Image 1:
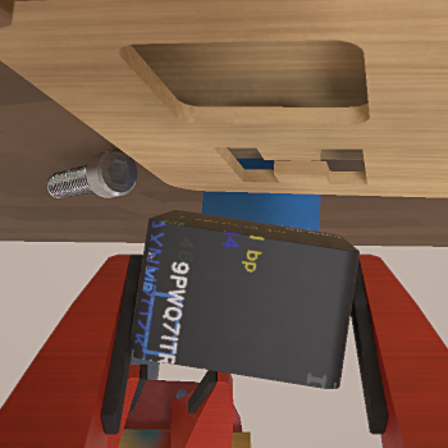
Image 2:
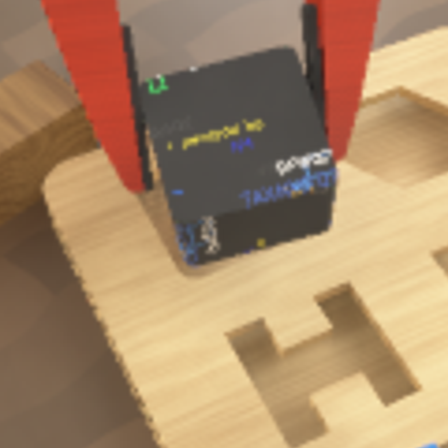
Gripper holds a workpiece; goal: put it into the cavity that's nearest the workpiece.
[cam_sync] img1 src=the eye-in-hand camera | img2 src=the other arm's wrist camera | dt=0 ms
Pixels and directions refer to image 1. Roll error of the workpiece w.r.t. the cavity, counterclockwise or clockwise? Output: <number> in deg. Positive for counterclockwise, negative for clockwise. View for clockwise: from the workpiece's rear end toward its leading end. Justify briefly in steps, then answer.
Across its leading end, its midline runs from (162, 213) to (349, 242)
Matched to the cavity, that would run from (166, 213) to (349, 243)
So it's rolled about 11° clockwise
Answer: -11

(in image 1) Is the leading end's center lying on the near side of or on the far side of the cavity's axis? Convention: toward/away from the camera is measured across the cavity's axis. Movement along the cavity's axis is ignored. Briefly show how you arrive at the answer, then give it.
Image 1: leading end at (255, 227), cavity at (255, 89)
Image 2: leading end at (240, 183), cavity at (223, 204)
Let g be the gap along the axis, d the offset away from image 1's camera, and s the offset to the right in image 1
s ≈ 1.8 mm
In image 1 it looks 26.1 mm out along the axis: 0.94 g + 0.35 d = 26.1
In image 2 it looks 4.6 mm out along the axis: 0.66 g - 0.74 d + 0.14 s = 4.6
Solving: g = 22.5 mm, d = 14.2 mm
Answer: Far side

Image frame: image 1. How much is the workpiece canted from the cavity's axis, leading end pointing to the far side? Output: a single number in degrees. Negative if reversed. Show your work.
If it were straight, the workpiece would be seen about 81° from end-on
It's seen about 94° from end-on
Its rear end leans 94 - 81 = 13° to the far side, so its leading end points to the near side
Answer: -13

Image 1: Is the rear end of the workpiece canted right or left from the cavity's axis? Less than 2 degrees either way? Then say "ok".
Left

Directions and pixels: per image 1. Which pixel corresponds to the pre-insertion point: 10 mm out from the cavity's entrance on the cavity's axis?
(251, 143)

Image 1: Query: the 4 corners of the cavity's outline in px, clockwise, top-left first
(109, 44), (362, 39), (370, 124), (182, 123)

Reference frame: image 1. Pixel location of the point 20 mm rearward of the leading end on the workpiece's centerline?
(239, 332)

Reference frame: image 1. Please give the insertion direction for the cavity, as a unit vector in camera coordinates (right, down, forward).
[0.07, -0.96, 0.25]

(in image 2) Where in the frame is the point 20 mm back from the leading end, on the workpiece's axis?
(236, 138)

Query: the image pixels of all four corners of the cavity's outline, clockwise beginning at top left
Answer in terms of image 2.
(127, 180), (256, 133), (322, 228), (185, 284)

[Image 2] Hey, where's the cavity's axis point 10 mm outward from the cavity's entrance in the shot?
(221, 178)

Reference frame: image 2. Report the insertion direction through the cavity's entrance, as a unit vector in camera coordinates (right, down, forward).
[0.02, 0.53, 0.85]

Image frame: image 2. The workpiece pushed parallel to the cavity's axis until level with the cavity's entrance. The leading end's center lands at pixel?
(242, 243)

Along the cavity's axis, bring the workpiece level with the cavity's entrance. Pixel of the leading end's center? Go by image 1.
(263, 115)

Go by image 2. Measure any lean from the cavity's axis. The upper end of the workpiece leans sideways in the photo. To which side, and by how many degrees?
Left, 2°

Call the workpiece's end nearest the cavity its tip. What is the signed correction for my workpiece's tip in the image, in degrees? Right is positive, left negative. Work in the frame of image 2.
-2°
